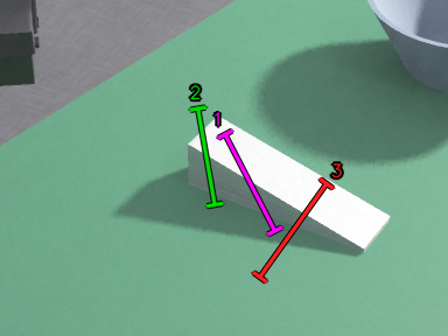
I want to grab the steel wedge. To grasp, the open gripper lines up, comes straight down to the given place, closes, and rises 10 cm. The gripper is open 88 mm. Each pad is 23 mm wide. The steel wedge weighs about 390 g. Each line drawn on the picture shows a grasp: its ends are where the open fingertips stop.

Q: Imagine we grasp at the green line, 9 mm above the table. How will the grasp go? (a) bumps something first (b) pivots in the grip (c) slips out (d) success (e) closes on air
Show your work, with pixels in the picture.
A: Open fingertips: (197, 108) and (214, 204)
Way in: clear.
The fingers overlap it by 18 mm from their tips.
They meet a corner or a slope.
That's too steep for friction to hold.
Answer: c
